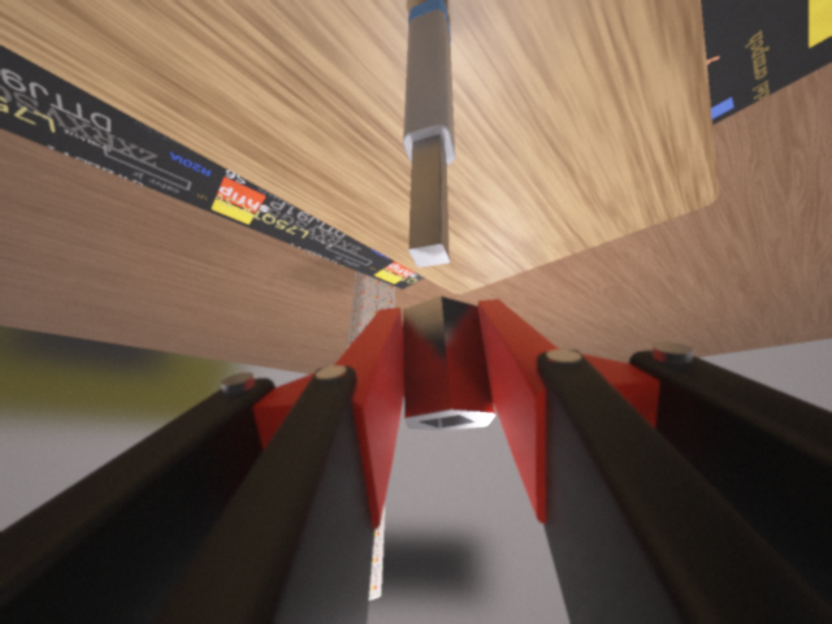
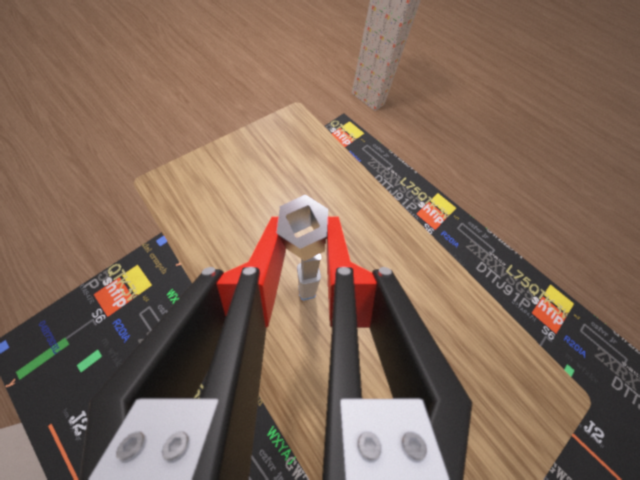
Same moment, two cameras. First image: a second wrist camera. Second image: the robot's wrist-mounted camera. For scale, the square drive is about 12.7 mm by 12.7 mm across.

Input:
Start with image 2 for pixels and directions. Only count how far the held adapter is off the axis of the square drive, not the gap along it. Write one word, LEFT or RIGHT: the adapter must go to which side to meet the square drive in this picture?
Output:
RIGHT
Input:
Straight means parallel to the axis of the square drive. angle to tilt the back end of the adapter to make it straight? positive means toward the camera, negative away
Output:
-7°
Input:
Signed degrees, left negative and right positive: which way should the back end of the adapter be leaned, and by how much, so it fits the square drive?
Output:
+3°
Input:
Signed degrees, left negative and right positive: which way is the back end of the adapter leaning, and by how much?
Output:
-3°
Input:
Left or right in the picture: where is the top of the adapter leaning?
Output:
Left
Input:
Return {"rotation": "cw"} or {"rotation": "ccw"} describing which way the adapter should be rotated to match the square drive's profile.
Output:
{"rotation": "cw"}
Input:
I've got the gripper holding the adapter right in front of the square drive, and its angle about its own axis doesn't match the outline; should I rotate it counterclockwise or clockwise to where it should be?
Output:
Rotate it 14° clockwise.
